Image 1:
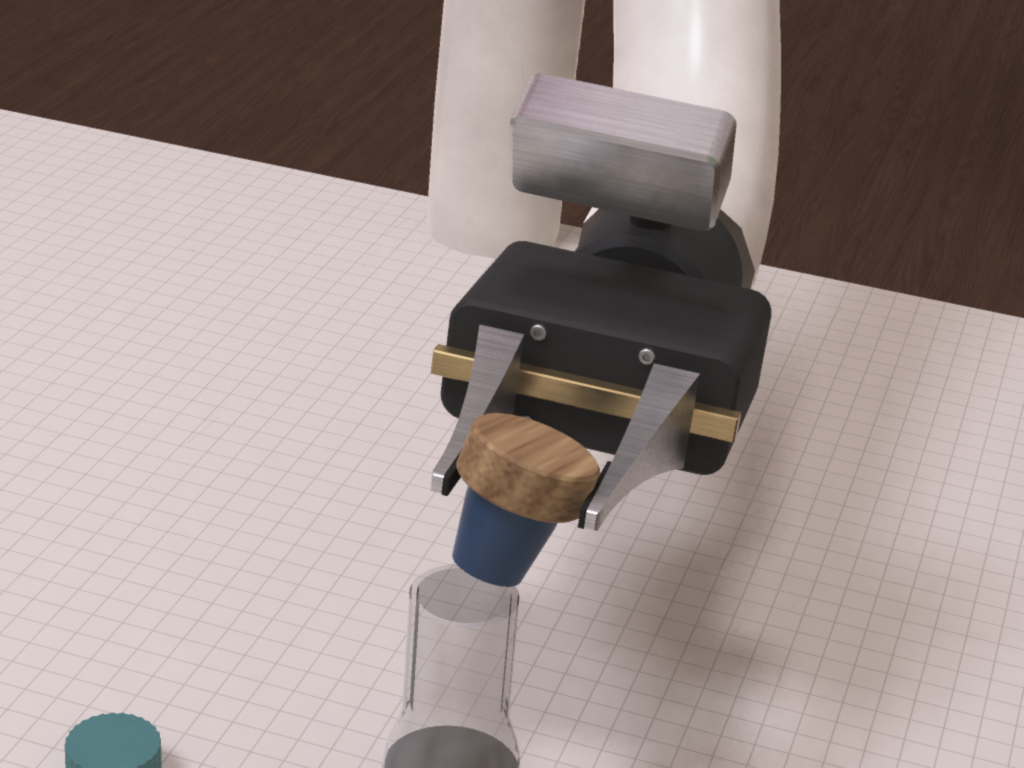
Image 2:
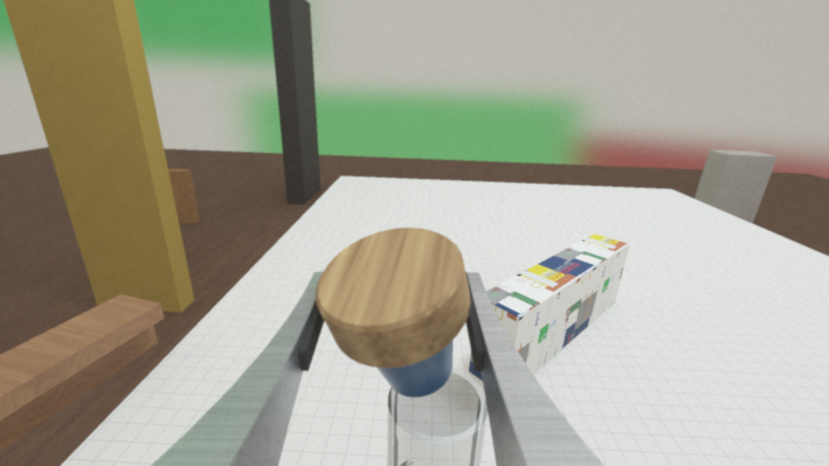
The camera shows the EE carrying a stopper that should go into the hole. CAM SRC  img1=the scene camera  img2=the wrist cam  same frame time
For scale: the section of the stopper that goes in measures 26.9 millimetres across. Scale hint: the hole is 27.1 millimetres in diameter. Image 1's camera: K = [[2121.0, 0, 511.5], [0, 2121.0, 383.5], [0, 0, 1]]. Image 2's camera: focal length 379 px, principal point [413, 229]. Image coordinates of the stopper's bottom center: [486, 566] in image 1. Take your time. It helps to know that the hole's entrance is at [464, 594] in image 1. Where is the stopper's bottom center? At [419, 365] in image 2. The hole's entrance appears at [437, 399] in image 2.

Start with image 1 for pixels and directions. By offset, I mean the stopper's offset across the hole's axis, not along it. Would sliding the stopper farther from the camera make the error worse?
No

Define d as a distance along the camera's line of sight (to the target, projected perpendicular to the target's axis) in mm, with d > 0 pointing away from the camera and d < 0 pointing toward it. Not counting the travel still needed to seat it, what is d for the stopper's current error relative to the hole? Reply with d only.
-2.7

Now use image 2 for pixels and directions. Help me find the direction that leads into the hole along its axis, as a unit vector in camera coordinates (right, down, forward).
[-0.03, 0.93, 0.36]

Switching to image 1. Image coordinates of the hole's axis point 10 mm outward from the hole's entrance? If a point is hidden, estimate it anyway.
[466, 565]

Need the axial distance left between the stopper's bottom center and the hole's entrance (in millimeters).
12.0

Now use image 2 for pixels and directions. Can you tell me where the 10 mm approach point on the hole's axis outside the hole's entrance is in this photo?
[439, 374]

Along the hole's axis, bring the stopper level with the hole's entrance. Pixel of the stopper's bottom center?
[417, 396]

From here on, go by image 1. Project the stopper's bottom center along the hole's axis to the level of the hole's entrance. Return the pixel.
[484, 602]

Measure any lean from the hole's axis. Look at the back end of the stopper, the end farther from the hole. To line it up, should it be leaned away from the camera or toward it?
Toward it

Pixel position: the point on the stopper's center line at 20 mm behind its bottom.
[512, 505]

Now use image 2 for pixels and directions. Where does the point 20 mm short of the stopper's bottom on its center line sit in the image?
[404, 321]
